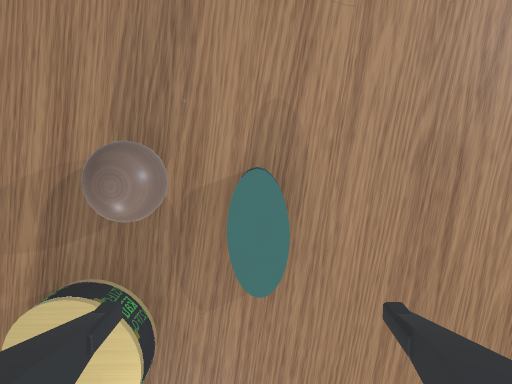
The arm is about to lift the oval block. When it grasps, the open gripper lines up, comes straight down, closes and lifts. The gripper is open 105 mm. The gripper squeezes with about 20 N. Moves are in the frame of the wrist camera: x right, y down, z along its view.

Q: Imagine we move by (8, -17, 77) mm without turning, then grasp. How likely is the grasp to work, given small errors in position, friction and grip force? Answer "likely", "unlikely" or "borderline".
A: unlikely

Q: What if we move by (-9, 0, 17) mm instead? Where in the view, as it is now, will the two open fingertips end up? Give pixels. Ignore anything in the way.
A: (115, 298) and (349, 299)

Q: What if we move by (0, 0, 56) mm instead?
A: (157, 279) and (348, 279)

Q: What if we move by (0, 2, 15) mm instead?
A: (133, 304) and (371, 304)
